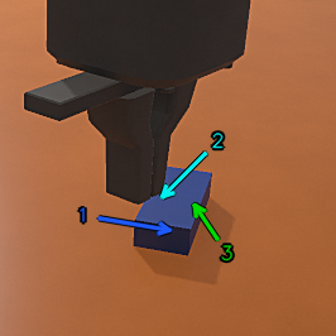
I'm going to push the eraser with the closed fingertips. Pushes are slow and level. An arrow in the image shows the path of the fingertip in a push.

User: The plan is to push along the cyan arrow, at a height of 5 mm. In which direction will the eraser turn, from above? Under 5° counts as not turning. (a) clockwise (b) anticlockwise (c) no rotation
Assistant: b
